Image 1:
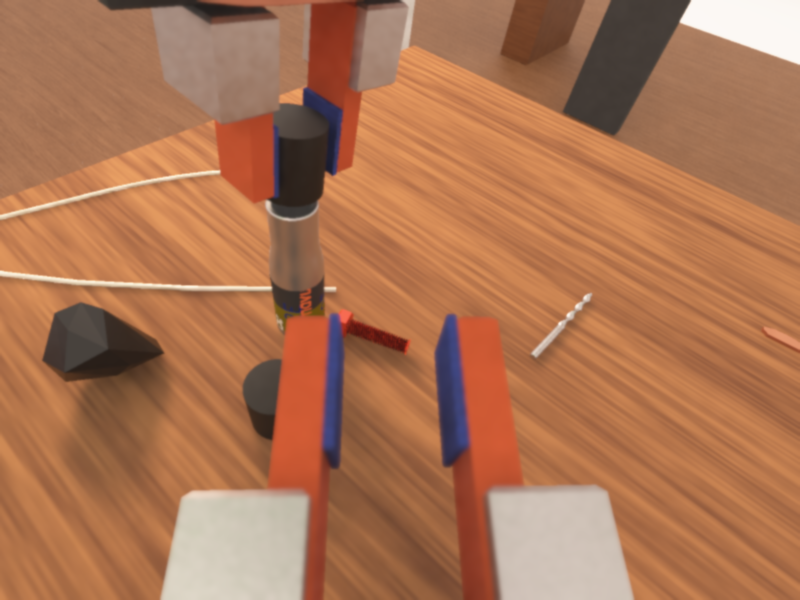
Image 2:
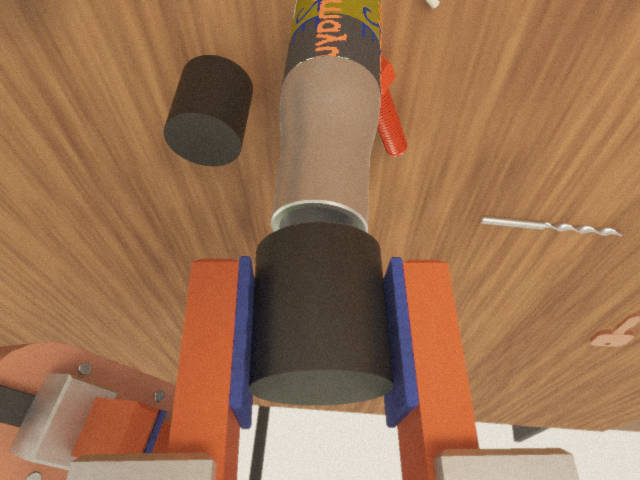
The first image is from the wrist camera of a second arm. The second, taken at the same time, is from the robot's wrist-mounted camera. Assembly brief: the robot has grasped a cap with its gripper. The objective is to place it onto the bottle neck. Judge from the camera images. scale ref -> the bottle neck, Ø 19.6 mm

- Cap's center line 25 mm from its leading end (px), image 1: x=292, y=122
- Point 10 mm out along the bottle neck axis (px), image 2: x=315, y=274
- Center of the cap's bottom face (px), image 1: x=290, y=187
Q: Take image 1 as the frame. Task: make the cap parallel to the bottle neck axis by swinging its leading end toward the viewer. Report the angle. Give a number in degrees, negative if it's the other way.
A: -3
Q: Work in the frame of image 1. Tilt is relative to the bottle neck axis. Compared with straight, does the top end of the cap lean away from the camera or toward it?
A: away
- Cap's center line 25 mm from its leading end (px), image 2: x=321, y=385
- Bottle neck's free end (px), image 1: x=292, y=202
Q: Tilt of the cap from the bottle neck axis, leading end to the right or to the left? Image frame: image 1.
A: Left
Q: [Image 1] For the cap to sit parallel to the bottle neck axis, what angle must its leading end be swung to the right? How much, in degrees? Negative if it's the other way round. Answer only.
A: 5
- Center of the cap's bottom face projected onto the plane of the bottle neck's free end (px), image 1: x=291, y=200
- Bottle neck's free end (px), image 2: x=318, y=230
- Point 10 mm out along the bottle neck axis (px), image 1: x=290, y=180
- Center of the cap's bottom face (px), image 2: x=318, y=254
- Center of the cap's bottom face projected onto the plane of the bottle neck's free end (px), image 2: x=320, y=228
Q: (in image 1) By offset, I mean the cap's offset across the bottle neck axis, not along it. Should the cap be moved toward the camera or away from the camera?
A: toward the camera
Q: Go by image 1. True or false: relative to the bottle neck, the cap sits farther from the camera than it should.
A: True
